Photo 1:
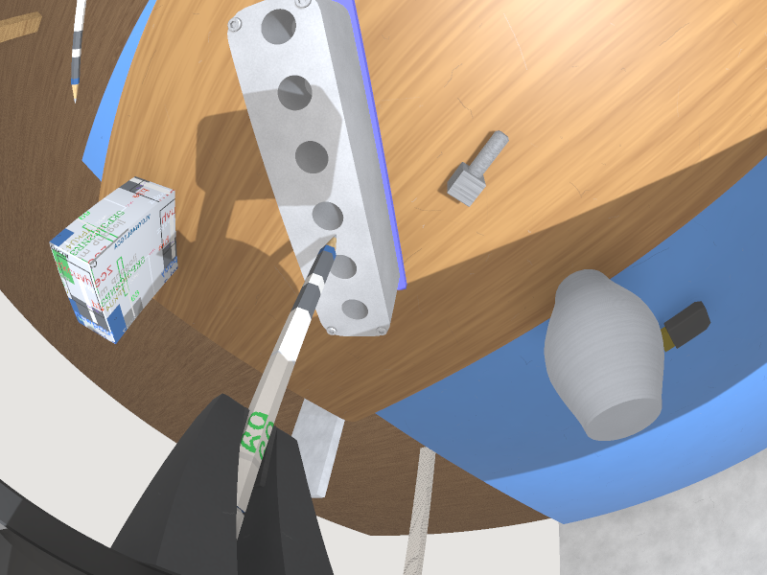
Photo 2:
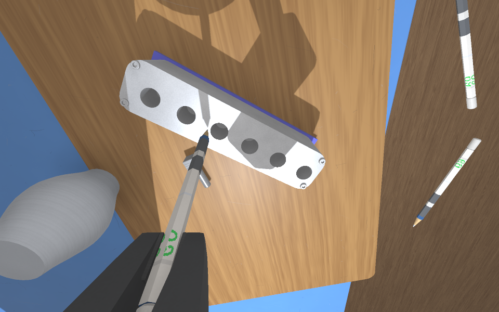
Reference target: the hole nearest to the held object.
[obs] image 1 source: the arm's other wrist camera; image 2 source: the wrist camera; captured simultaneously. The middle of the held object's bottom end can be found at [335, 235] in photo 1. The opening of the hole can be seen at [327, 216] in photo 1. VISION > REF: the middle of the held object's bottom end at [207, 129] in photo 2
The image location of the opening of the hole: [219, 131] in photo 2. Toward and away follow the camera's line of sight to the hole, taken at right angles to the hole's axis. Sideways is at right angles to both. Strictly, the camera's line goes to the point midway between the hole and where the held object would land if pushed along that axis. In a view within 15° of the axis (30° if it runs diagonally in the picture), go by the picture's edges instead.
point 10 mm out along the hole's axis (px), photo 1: [321, 226]
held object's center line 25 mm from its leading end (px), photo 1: [323, 262]
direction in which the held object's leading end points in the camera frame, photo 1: [0.09, -0.57, 0.82]
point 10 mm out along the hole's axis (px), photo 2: [217, 135]
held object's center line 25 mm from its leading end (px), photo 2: [202, 144]
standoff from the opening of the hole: 2.2 mm
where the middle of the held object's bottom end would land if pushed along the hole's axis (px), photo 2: [208, 128]
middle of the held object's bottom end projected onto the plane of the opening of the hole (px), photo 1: [337, 232]
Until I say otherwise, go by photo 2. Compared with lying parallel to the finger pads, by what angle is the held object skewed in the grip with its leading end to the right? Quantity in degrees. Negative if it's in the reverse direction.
-3
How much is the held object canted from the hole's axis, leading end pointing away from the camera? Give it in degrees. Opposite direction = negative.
-5
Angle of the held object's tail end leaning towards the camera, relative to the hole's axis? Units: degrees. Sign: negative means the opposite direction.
-5
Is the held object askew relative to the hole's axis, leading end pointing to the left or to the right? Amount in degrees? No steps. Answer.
4 degrees left
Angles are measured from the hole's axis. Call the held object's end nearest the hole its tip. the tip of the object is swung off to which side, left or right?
left
